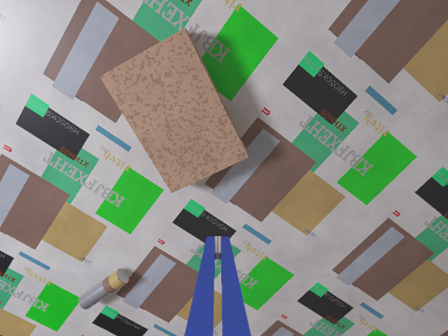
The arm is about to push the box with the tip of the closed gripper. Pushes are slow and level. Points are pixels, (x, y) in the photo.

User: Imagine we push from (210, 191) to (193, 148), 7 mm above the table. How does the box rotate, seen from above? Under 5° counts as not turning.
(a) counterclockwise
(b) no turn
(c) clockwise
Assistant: b
